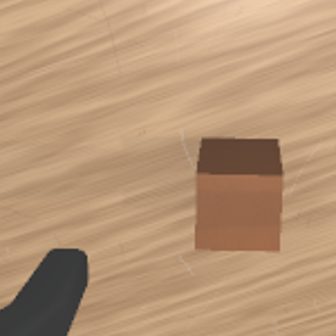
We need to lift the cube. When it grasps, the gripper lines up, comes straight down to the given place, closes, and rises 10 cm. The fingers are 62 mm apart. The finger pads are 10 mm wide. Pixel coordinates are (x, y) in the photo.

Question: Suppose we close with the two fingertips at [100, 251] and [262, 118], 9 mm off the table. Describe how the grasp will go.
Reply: It slips out as the fingers close.
